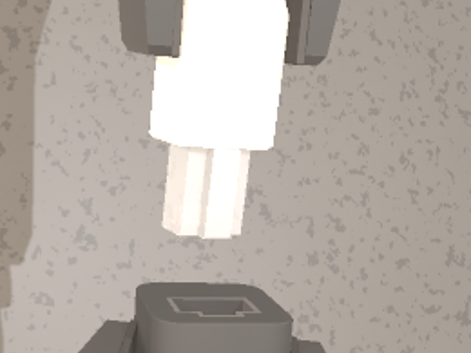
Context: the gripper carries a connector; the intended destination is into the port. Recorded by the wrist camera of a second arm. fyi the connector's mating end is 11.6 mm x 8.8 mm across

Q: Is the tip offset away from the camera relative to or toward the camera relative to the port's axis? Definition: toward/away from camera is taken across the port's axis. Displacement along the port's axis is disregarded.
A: away

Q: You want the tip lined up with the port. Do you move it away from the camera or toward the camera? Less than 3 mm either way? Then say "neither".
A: toward

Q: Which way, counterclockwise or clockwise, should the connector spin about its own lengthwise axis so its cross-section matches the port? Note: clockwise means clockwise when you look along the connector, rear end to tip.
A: clockwise

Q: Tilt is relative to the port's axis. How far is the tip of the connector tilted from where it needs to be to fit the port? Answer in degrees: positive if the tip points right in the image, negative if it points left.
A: -2.4°

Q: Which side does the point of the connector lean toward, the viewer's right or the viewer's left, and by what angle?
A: The viewer's left, 2.4°

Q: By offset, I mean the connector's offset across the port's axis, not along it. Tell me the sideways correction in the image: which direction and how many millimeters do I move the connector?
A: Right, 3 mm

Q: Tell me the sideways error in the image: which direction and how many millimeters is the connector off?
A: Left, 3 mm

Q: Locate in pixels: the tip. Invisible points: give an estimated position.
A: [201, 231]

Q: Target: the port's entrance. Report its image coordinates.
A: [212, 305]

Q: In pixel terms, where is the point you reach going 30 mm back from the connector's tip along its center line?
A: [221, 49]

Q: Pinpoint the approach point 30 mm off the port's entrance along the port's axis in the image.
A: [226, 117]

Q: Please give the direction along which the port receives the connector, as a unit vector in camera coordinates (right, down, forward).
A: [-0.06, 0.97, 0.23]

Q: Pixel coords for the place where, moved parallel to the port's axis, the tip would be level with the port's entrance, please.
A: [197, 290]

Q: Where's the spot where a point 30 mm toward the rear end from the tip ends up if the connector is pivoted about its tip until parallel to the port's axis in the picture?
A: [213, 49]
